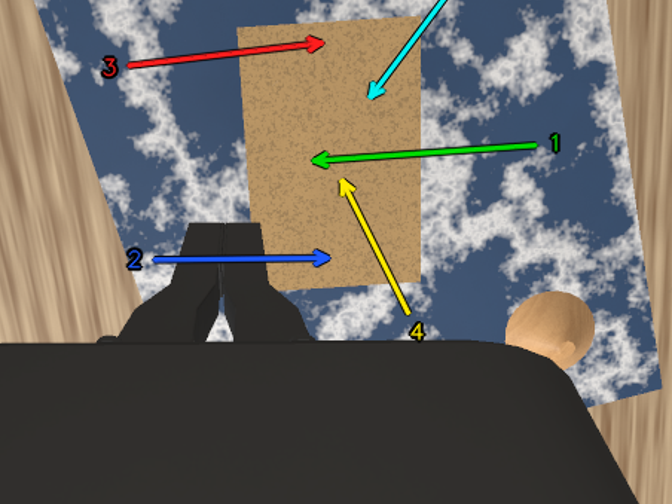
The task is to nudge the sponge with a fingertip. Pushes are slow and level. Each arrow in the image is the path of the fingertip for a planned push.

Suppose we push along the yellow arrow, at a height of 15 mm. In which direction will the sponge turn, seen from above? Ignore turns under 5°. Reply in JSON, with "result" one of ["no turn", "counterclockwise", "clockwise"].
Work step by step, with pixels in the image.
The push goes from (408, 312) to (342, 181).
In the image, it goes mostly up.
The center of mass is at (329, 156).
The push's line passes through the center of mass.
Pushing up, through the center of mass, slides it with almost no turn.
Answer: {"result": "no turn"}
